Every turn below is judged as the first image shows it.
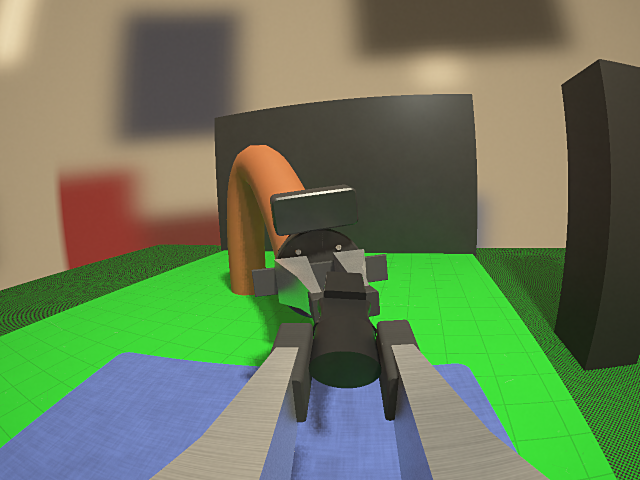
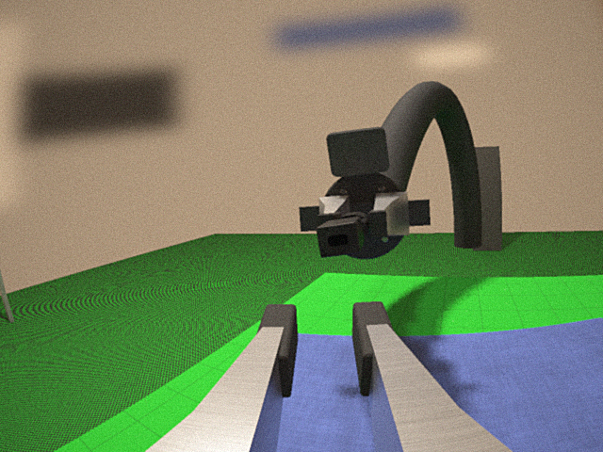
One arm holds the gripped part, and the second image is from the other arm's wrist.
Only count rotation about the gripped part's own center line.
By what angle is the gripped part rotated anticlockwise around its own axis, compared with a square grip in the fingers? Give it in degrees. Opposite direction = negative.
-5
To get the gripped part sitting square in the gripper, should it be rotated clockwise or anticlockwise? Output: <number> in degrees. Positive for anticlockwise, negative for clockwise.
5
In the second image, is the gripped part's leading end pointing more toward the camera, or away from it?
toward
